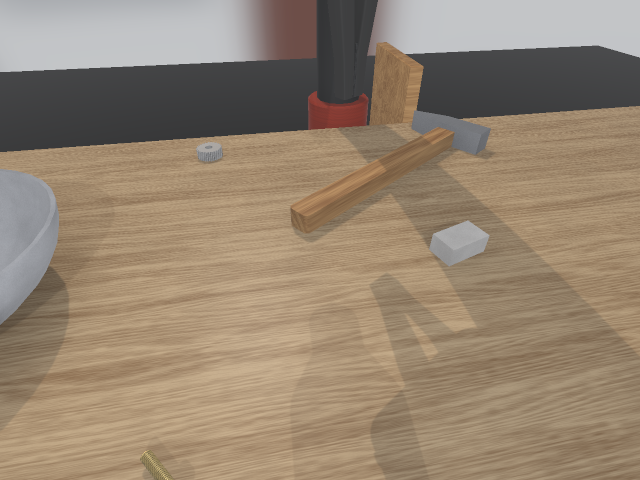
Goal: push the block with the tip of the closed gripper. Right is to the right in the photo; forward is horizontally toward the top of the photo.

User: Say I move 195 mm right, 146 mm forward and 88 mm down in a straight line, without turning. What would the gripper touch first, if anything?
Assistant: Nothing
